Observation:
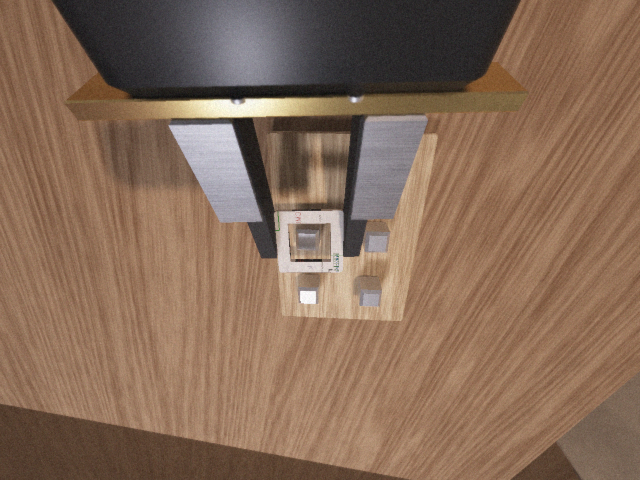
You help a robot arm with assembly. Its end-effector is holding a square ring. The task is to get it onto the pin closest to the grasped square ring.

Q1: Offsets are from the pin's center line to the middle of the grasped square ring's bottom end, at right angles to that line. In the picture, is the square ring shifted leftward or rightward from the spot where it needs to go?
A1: It's shifted rightward.

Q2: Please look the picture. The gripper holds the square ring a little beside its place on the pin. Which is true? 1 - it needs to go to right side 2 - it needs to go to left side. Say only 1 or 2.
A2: 2

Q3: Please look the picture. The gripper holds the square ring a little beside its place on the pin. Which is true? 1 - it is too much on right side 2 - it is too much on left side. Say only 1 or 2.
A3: 1

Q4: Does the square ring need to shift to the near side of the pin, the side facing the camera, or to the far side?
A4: far

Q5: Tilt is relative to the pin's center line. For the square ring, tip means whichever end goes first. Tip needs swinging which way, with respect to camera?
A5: Toward the camera.
